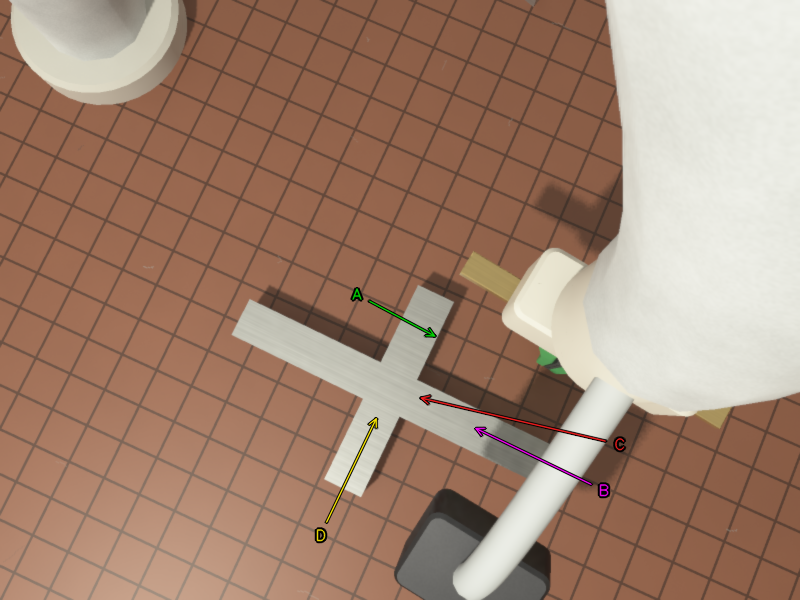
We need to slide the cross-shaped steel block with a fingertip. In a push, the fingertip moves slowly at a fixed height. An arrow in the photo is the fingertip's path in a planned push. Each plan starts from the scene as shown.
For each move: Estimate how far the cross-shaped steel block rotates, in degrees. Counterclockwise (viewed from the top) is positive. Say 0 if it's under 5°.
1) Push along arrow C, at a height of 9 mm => -16
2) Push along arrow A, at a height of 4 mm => -20
